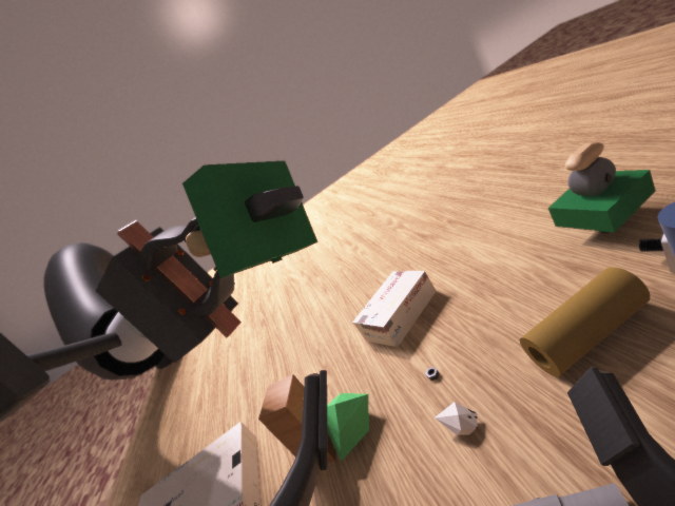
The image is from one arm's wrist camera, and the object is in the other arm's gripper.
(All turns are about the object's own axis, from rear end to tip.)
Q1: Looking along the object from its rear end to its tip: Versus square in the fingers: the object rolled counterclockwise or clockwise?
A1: Counterclockwise
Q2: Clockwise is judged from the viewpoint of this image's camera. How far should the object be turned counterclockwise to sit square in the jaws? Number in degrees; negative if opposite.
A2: 19.9
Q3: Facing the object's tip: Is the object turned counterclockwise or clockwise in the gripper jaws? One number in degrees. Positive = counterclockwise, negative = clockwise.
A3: -19.9
